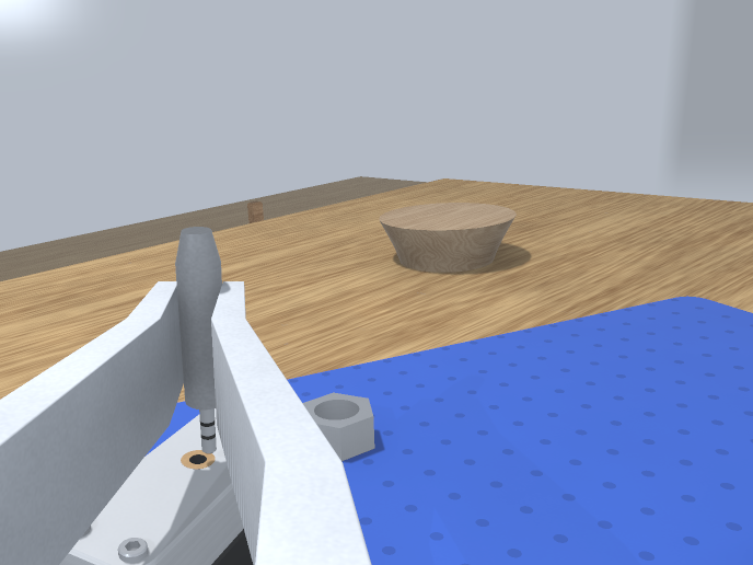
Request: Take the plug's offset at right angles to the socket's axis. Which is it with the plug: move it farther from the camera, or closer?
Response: Move it farther from the camera, 1.6 mm.
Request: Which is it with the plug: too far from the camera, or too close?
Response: Too close to the camera, 1.6 mm.
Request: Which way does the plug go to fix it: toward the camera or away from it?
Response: Away from the camera, 1.6 mm.
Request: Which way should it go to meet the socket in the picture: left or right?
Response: Left
